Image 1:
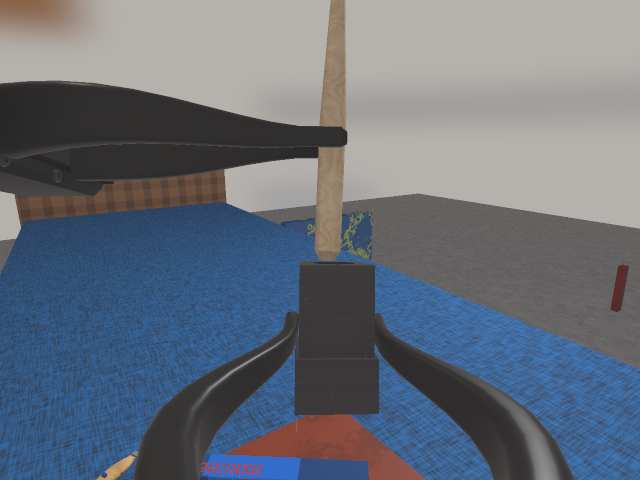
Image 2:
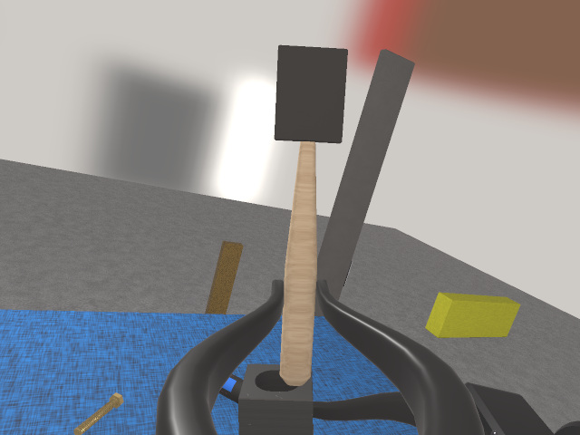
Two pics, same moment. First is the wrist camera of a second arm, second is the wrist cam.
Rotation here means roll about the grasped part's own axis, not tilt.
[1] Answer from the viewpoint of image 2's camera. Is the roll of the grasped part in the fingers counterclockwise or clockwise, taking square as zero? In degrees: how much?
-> 0°
